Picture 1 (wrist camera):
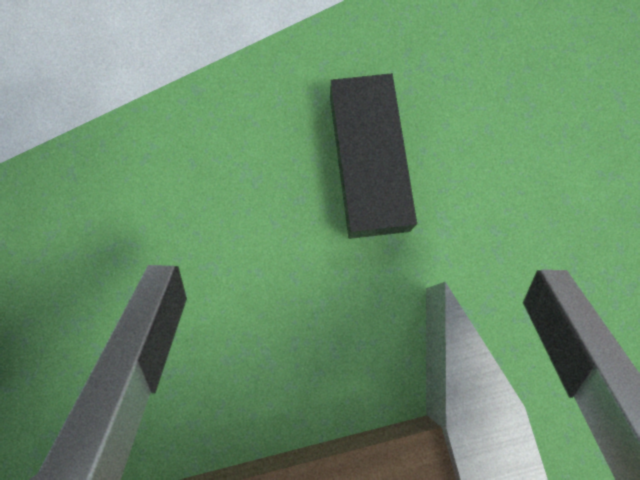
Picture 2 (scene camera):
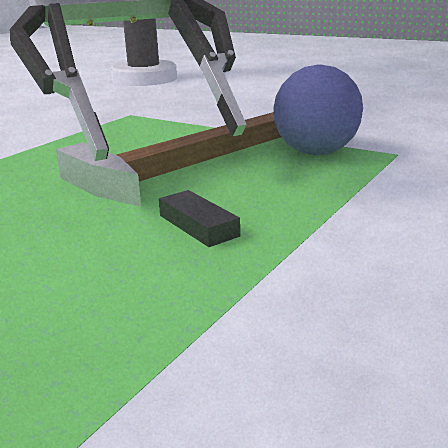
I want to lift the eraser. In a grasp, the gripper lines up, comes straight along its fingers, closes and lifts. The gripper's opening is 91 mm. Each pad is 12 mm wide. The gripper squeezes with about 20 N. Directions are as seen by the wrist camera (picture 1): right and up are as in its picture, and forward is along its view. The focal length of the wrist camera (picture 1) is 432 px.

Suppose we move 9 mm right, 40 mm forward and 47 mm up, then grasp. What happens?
It's held firmly, and lifts cleanly.

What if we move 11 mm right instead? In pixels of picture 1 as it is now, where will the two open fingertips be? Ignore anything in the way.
[223, 282] and [569, 286]

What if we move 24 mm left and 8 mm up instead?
[92, 251] and [438, 255]

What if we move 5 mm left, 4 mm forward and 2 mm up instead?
[169, 274] and [503, 278]

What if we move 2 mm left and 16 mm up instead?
[177, 222] and [523, 226]
